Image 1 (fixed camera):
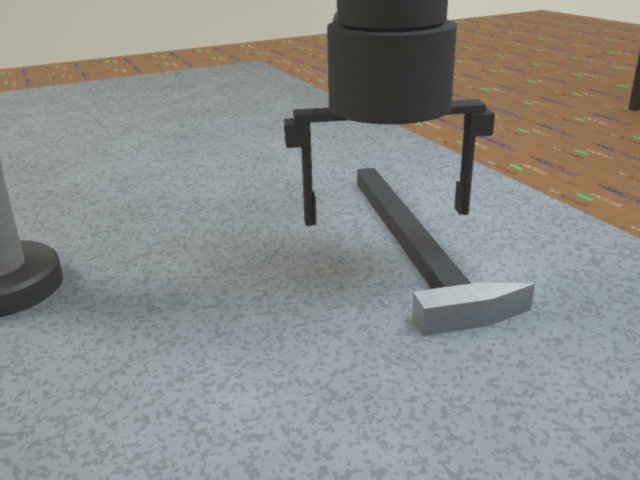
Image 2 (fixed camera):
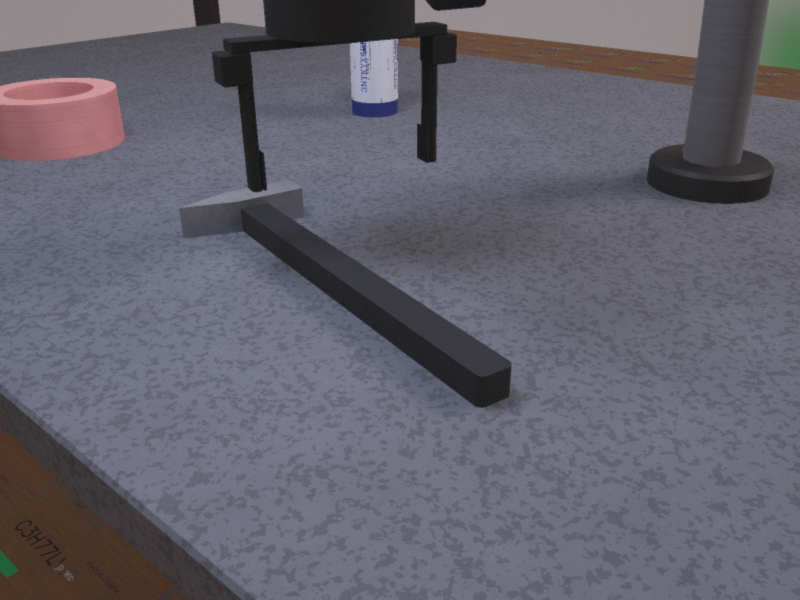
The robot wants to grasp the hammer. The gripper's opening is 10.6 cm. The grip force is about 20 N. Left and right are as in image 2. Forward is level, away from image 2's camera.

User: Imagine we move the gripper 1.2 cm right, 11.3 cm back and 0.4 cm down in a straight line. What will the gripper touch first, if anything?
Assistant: Nothing
